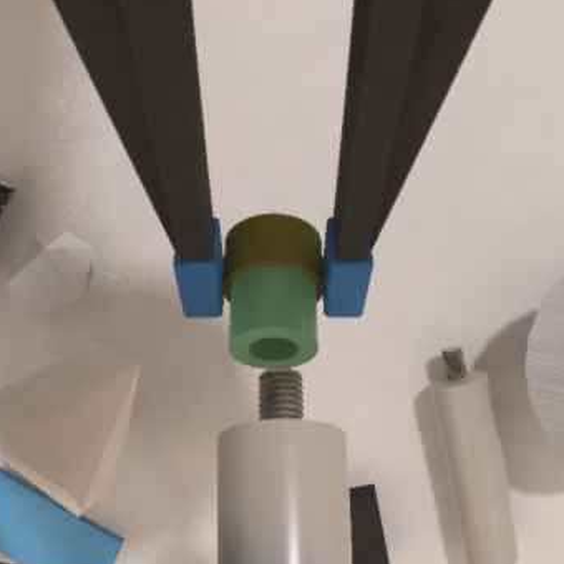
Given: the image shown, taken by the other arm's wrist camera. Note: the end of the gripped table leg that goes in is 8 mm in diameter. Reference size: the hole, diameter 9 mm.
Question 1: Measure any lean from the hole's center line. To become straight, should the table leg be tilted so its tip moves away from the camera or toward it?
It should be tilted so its tip moves away from the camera.
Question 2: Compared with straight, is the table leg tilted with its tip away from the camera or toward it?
It's tilted with its tip toward the camera.
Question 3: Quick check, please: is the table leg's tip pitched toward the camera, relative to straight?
Yes
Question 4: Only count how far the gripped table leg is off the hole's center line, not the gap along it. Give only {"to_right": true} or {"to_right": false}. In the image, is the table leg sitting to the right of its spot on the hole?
{"to_right": true}
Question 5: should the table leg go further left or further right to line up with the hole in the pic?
further left
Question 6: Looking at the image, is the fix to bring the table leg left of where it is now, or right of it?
The fix is to bring it left.
